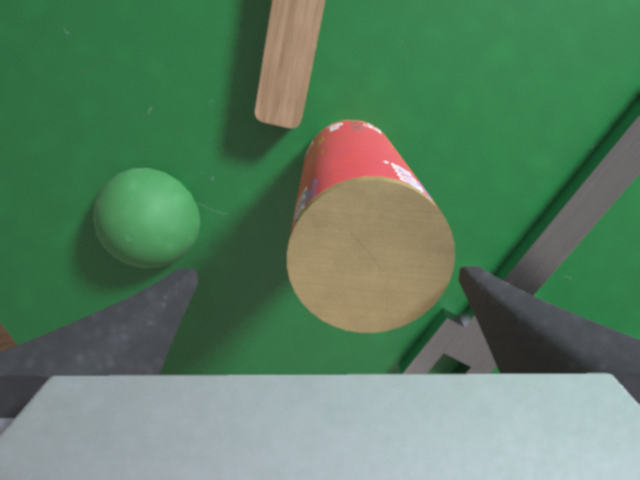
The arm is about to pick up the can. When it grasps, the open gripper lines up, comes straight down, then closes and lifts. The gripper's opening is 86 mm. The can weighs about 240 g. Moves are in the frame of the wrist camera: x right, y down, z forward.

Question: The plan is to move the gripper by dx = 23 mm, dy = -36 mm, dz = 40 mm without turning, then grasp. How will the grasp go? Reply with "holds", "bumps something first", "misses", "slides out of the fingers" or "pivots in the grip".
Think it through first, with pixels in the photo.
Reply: Open fingertips: (279, 183) and (484, 181)
Their height above the table: 80 mm
Way in: clear.
The fingers overlap it by 54 mm from their tips.
Width at the pads: 54 mm
Once gripped, the pads press on it about 10° from head-on.
Weight: about 240 g
Center of mass: (356, 199), 11 mm horizontally from the middle of where it's gripped
The pads can hold that.
Answer: holds

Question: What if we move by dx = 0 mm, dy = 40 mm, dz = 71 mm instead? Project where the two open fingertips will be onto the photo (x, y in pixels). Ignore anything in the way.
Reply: (237, 347) and (413, 346)

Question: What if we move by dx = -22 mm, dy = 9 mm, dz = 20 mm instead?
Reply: (152, 297) and (382, 295)

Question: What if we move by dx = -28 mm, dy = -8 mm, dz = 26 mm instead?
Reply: (144, 249) and (366, 247)
